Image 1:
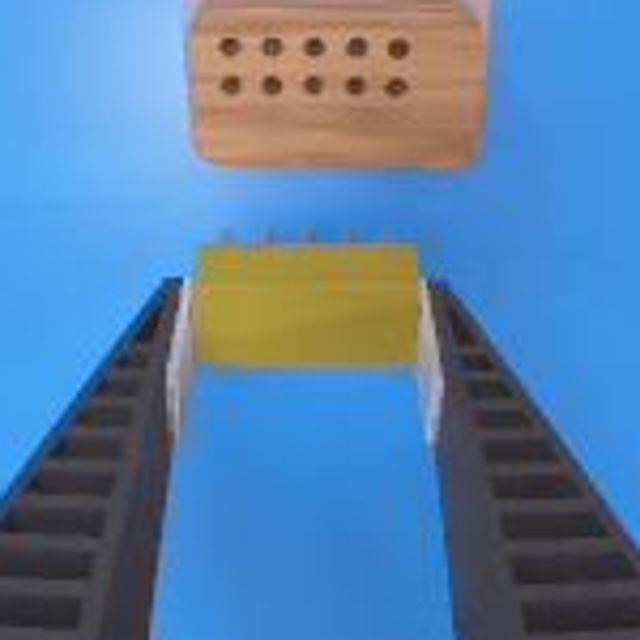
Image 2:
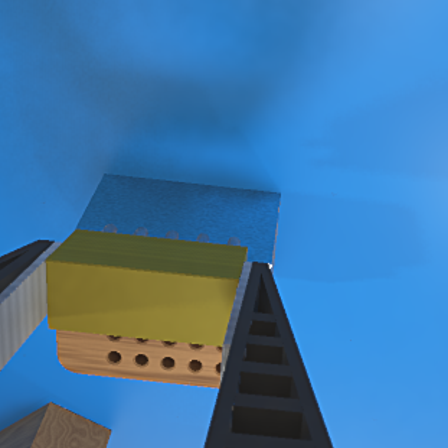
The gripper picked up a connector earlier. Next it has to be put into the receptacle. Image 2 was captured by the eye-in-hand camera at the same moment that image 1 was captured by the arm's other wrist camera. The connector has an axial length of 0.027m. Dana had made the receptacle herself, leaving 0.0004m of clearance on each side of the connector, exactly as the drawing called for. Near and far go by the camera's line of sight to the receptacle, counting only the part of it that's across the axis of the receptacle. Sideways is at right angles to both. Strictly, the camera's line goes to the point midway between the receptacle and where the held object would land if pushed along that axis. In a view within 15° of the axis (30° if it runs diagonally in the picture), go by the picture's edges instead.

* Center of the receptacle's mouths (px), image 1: (314, 68)
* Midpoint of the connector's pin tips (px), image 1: (305, 252)
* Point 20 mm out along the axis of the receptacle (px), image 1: (314, 108)
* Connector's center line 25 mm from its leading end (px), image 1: (304, 322)
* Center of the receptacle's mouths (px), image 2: (168, 352)
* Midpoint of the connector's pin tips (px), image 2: (172, 249)
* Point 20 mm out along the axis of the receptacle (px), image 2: (148, 400)
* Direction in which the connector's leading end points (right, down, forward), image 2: [0.02, -0.29, 0.96]
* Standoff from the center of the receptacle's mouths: 7 mm
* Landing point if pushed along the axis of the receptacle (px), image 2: (178, 238)
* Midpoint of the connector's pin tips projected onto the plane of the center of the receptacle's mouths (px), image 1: (305, 234)
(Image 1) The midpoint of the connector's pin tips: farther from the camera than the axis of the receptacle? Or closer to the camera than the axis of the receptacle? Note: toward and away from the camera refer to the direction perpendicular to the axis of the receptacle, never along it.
Farther
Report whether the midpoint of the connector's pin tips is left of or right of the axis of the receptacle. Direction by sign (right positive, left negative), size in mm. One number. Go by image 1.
-2
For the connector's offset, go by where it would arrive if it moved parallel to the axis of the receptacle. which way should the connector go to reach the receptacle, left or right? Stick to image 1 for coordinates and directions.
right
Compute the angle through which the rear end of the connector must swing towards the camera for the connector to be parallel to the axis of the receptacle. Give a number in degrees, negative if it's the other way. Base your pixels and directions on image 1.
0
